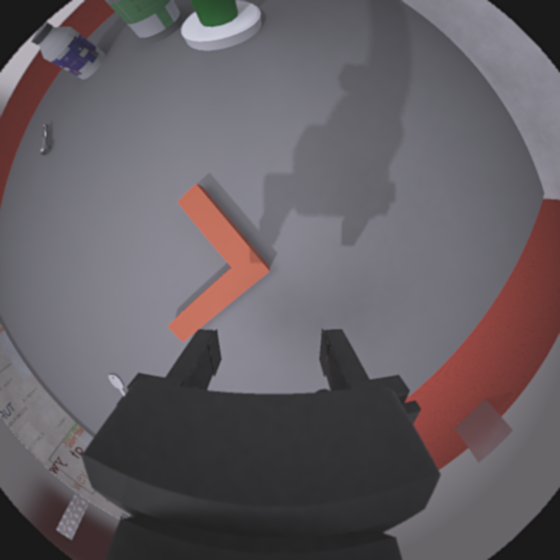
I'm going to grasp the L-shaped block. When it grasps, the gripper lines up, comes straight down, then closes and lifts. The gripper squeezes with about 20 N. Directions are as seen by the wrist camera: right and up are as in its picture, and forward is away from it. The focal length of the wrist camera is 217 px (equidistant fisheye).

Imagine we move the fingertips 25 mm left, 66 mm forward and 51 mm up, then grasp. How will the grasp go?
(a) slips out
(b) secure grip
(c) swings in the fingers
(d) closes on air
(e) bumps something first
b
